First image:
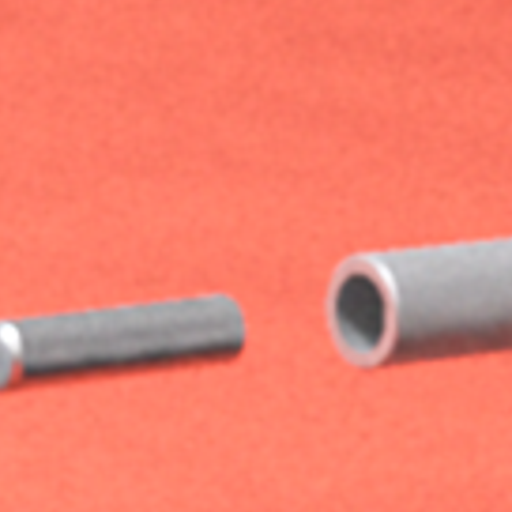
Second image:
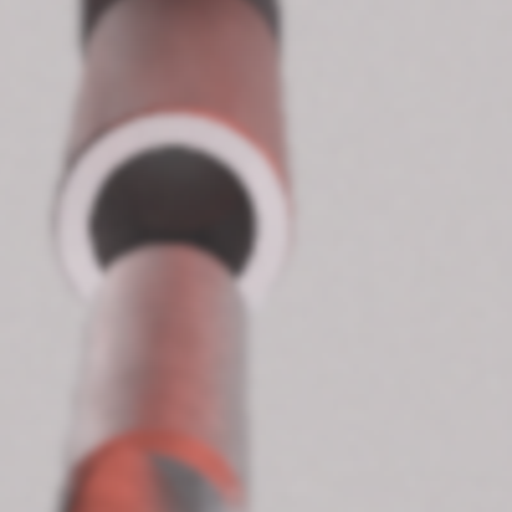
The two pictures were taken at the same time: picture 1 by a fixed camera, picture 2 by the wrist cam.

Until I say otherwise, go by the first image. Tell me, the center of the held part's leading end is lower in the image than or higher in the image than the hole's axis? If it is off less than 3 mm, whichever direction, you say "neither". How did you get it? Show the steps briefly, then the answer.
Leading end at (230, 328), hole at (360, 313)
Gap along the axis ≈ 20.6 mm
Pushed straight in, it lands at (360, 312)
Its miss has a component of 0.2 px up in the image
Scale that way ≈ 8.21 px/mm
Offset = 0.2 / 8.21 = 0.0 mm
Answer: neither
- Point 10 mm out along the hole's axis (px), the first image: (298, 320)
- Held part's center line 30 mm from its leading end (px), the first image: (27, 353)
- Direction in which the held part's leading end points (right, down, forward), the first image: [0.77, -0.22, 0.60]
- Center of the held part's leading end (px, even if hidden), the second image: (168, 319)
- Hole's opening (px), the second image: (173, 227)
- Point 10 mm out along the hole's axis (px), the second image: (170, 269)
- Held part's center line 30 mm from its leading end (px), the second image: (154, 496)
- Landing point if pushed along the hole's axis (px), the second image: (173, 227)
